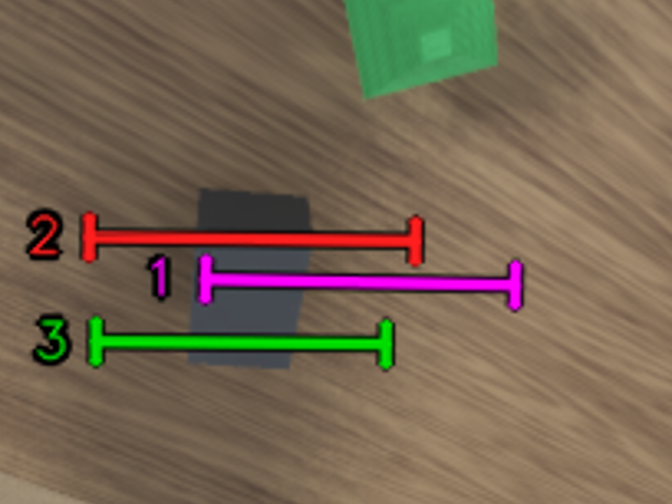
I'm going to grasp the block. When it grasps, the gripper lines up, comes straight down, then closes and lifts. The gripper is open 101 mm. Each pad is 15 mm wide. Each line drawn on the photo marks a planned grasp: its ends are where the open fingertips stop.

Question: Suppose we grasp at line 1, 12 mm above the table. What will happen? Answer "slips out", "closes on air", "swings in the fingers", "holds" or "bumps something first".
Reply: bumps something first
